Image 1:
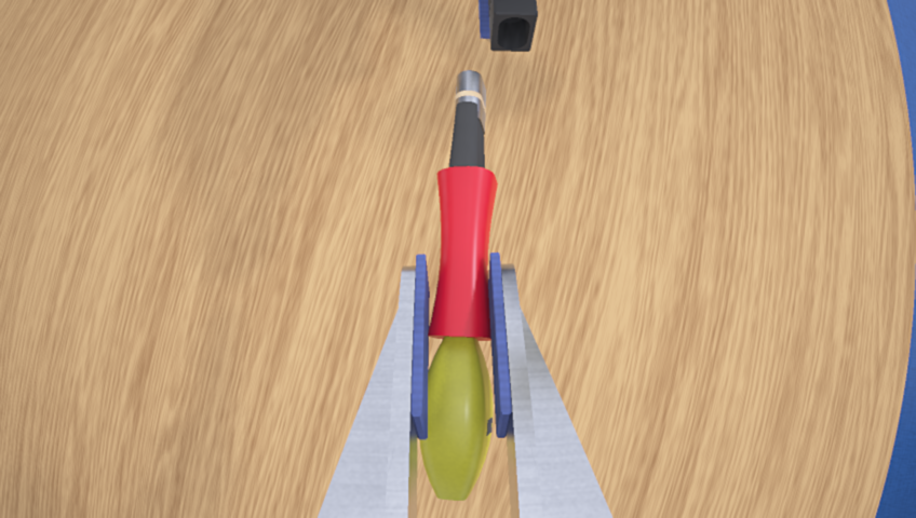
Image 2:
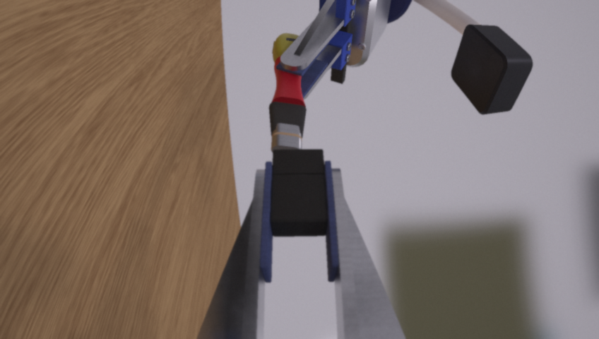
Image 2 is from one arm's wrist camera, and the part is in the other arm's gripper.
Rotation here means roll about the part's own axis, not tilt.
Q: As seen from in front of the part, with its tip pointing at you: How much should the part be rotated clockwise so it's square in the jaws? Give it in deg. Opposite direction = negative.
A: -11
